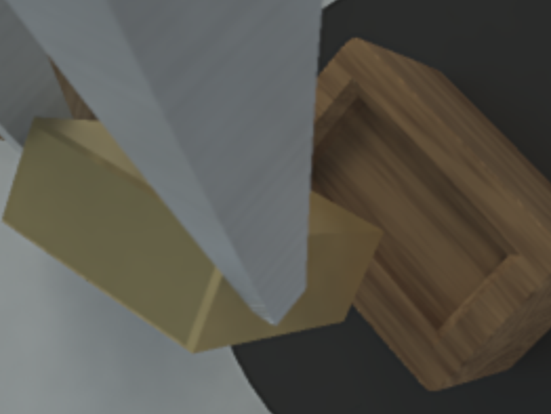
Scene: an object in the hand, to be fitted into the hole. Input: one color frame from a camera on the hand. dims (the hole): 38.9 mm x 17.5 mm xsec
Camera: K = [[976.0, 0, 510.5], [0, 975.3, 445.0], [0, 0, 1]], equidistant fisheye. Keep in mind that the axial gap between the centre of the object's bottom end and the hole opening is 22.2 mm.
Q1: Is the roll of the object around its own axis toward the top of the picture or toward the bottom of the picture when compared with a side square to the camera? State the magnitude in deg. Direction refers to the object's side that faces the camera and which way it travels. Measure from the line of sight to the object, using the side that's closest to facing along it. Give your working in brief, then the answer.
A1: Across its leading end, its midline runs from [255, 259] to [287, 181]
Square to the camera, that would run from [271, 264] to [270, 177]
So it's rolled about 27° toward the bottom of the picture
So: 27° down

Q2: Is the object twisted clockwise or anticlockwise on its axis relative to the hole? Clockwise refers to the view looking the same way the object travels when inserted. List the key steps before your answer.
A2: Across its leading end, its midline runs from [255, 259] to [287, 181]
Matched to the hole, that would run from [246, 252] to [296, 188]
So it's rolled about 17° anticlockwise
So: anticlockwise

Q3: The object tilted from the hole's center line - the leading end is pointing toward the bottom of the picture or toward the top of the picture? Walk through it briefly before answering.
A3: Leading end at [271, 221]
30 mm back along its center line: [138, 226]
If it were straight, that would be at [135, 217]
The difference has a component of 8.6 px toward the bottom of the picture
At about 8.11 px/mm, that's 8.6 / 8.11 = 1.1 mm
Its rear end leans asin(1.1 / 30) = 2° that way, so its leading end points toward the top of the picture
So: up

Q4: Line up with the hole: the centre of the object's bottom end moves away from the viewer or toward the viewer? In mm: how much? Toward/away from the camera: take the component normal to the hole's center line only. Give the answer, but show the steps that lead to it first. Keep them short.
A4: Leading end at [271, 221], hole at [390, 209]
Gap along the axis ≈ 22.2 mm
Pushed straight in, it lands at [345, 224]
Its miss has a component of 44.3 px away from the viewer
Scale that way ≈ 5.26 px/mm
Offset = 44.3 / 5.26 = 8.4 mm
So: 8.4 mm toward

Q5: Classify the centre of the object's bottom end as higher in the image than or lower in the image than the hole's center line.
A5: lower
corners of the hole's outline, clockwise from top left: [352, 94], [504, 255], [432, 331], [289, 170]
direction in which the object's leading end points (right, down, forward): [0.33, -0.21, 0.92]
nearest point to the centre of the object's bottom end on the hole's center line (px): [320, 203]
